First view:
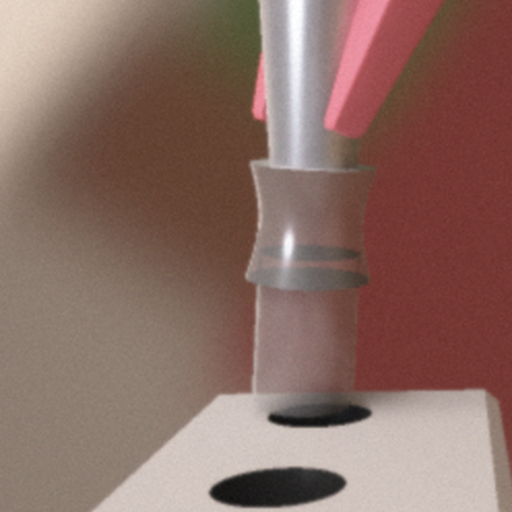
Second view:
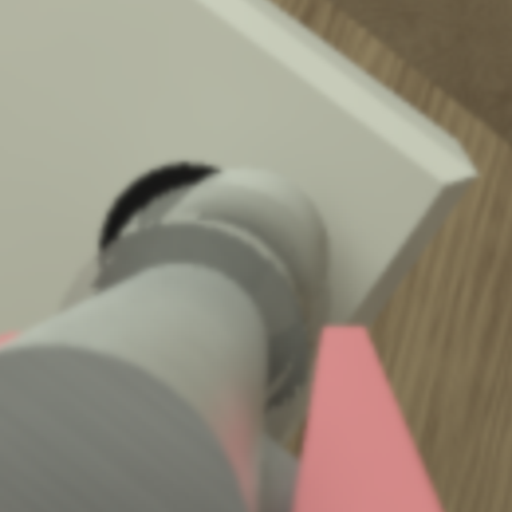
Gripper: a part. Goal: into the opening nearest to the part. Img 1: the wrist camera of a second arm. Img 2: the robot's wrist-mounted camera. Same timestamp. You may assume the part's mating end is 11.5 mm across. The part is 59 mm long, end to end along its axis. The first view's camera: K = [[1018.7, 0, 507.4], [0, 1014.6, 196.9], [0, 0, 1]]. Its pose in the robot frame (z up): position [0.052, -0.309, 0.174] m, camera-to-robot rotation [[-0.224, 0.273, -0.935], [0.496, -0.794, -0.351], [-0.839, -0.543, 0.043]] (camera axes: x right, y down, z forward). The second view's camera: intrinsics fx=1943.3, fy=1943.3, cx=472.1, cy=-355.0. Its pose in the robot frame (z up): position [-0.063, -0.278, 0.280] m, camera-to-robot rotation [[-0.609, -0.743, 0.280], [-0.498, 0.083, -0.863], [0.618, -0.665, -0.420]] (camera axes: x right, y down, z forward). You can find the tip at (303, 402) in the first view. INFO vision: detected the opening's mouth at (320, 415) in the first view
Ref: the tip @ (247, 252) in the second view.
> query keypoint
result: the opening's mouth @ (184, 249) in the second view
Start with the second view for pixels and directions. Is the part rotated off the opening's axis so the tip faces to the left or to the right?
Right

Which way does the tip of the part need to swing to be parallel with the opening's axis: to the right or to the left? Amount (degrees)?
6 degrees left

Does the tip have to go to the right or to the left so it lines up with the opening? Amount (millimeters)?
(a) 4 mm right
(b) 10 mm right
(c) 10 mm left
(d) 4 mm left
d

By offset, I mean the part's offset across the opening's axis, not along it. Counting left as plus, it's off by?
-4 mm

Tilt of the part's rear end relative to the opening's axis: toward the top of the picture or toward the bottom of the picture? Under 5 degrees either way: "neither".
neither
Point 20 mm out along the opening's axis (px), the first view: (318, 240)
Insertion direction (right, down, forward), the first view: [0.01, 1.00, 0.02]
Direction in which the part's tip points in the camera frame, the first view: [-0.07, 0.99, 0.11]
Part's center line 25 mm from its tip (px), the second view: (187, 342)
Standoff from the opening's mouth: 1 mm
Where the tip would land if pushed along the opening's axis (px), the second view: (247, 249)
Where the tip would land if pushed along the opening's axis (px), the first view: (303, 408)

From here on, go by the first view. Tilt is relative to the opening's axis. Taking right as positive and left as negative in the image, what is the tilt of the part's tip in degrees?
-3°

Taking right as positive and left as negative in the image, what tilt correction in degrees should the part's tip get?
3°

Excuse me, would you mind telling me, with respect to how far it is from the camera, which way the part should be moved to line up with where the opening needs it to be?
Nearer the camera

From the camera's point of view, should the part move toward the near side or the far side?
Toward the near side.

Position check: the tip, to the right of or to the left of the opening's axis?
Left
